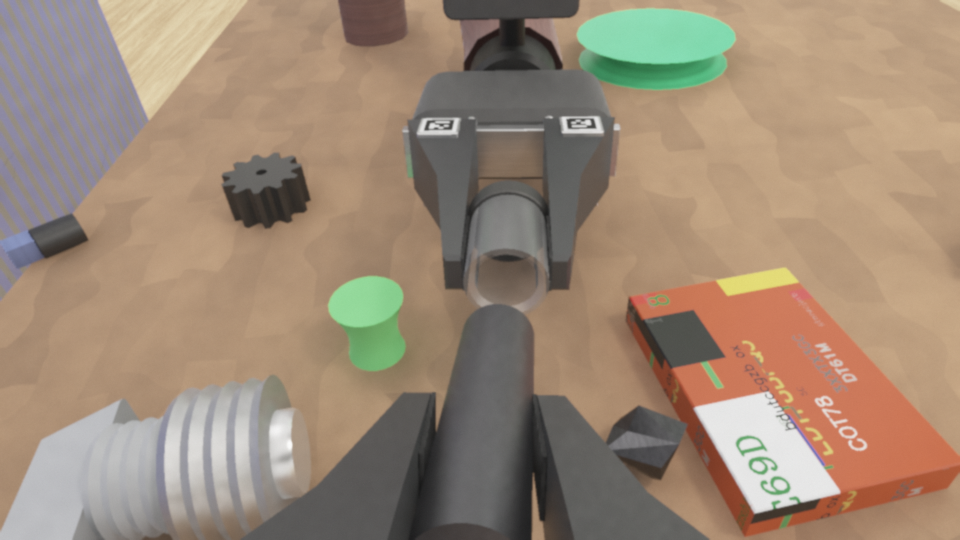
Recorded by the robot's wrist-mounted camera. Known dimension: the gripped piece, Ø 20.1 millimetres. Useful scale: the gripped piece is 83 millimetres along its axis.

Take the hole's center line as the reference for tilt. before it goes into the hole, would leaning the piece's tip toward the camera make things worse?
no
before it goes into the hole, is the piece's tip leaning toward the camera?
no
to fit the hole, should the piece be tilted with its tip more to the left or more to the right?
left
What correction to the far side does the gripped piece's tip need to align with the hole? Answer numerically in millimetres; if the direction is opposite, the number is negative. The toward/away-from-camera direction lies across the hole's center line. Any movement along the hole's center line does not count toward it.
3.2
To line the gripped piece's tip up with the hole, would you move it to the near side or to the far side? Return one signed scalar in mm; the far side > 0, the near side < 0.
3.2
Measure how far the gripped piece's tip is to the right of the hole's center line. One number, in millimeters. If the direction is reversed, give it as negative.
-1.8
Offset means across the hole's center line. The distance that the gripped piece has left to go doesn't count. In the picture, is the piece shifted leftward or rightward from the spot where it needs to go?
It's shifted leftward.
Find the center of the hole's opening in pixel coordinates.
[506, 284]
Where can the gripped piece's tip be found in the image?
[498, 337]
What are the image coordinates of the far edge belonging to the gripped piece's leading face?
[496, 369]
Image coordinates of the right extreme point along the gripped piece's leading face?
[534, 339]
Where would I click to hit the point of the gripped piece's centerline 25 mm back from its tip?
[492, 383]
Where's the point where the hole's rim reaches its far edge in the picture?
[505, 309]
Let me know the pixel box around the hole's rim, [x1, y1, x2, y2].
[474, 258, 538, 309]
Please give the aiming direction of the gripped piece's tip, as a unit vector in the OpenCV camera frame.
[0.08, -0.34, 0.94]
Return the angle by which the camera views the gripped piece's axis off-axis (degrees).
26
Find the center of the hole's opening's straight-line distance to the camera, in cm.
20.1 cm
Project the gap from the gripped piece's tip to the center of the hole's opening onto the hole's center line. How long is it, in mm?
29.3 mm
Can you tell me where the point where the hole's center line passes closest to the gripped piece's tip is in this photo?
[504, 346]
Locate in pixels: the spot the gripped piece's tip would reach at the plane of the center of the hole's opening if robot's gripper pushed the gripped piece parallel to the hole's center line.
[500, 276]
